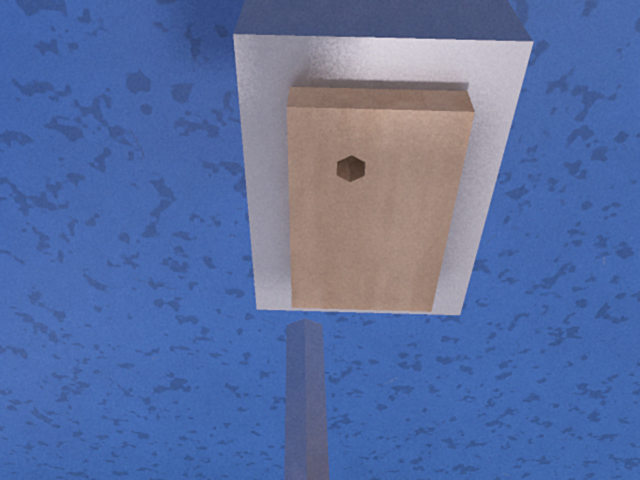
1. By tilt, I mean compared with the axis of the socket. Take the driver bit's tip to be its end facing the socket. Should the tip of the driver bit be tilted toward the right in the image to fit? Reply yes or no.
yes
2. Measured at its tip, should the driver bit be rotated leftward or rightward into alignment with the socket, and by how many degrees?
Rightward, 3°
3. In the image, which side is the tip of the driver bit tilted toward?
Left
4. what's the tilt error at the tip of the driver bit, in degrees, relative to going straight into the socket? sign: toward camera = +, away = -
+2°
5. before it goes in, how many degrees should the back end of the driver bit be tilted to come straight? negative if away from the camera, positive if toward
+2°
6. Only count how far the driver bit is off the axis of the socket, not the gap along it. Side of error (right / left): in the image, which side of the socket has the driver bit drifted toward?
Left
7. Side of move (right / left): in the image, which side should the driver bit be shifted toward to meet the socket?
Right
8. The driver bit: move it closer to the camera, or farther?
Farther
